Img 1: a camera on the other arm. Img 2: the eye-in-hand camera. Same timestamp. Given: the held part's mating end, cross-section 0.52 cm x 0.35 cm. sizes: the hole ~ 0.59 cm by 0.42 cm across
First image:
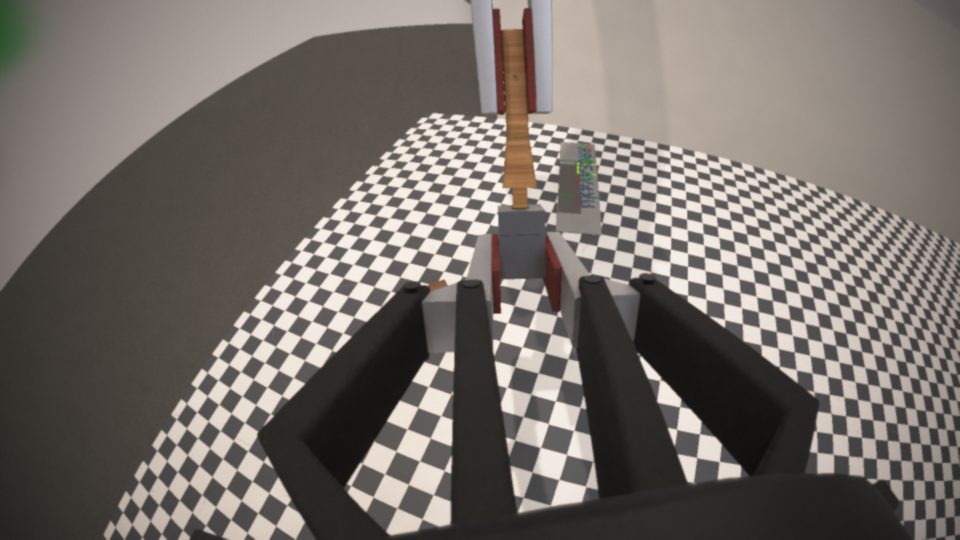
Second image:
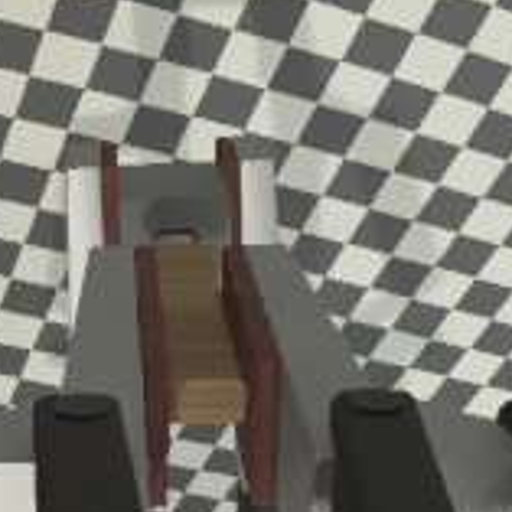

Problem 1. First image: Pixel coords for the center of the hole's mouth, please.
[520, 207]
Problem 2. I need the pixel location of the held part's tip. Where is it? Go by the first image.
[520, 207]
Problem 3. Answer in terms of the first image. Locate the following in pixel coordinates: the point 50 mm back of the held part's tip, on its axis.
[514, 64]
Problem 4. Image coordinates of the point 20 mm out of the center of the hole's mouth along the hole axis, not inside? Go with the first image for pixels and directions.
[518, 150]
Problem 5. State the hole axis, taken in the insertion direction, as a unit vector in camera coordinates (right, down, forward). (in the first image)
[0.05, 0.95, 0.31]
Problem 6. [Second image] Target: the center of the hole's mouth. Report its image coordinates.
[176, 245]
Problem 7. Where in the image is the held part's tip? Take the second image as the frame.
[176, 246]
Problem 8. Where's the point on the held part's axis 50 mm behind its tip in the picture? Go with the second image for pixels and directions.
[197, 360]
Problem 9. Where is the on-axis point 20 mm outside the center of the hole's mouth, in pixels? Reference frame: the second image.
[184, 287]
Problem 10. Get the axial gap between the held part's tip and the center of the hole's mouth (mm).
0.2 mm
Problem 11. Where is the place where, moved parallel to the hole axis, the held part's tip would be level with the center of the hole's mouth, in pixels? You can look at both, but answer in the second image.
[176, 246]
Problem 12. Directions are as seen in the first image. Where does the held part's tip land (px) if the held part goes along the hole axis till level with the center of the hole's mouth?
[520, 207]
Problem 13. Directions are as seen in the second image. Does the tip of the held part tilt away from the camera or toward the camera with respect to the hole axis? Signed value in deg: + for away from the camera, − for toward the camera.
+2
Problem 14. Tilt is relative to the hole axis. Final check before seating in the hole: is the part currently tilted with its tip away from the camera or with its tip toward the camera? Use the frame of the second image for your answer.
It is tilted with its tip 2° away from the camera.
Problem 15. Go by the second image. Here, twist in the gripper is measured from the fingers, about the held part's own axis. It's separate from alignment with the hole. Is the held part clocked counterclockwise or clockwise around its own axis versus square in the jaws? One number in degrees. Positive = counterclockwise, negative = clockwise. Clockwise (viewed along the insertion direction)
0
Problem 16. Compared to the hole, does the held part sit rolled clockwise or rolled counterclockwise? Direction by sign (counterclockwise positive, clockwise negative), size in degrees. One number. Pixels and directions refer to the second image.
-2
